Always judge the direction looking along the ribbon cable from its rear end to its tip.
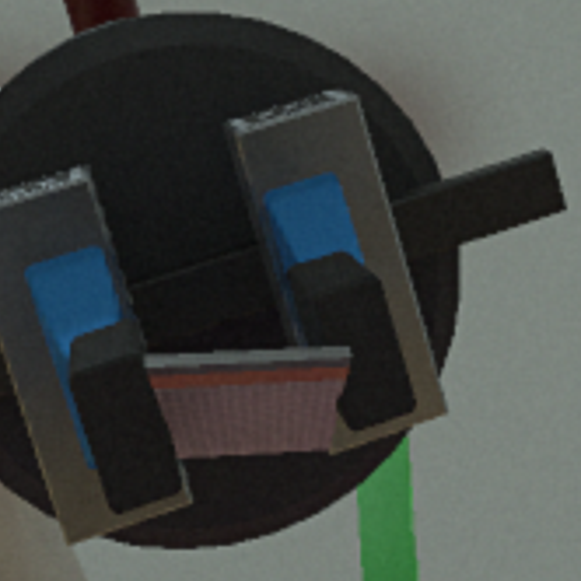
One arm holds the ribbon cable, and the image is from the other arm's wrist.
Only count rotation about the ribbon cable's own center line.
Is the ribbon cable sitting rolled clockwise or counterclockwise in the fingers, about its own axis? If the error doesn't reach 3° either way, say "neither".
Counterclockwise

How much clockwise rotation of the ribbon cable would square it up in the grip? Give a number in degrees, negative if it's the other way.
16
